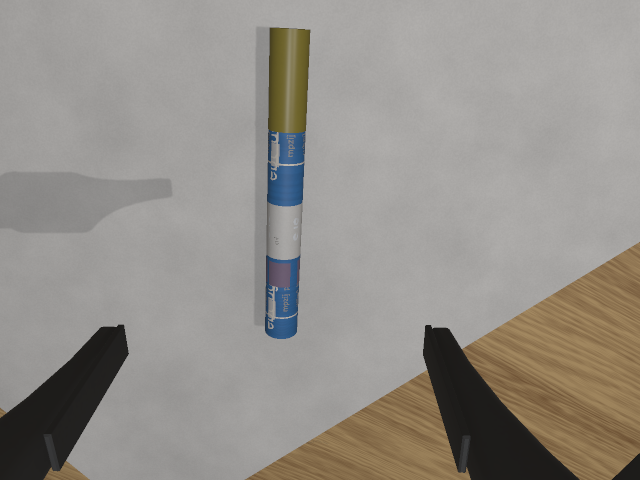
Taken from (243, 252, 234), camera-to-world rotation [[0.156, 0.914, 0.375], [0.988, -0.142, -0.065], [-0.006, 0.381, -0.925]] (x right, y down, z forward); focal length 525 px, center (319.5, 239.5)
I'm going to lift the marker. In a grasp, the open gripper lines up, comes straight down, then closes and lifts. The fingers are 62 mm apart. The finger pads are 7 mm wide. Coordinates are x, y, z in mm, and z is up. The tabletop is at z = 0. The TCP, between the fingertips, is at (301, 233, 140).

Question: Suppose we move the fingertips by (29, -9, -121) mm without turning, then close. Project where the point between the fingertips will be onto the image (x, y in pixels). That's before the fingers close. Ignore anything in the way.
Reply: (290, 244)

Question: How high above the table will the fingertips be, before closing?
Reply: 19 mm

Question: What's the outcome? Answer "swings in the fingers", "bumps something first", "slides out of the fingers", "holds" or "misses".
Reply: misses
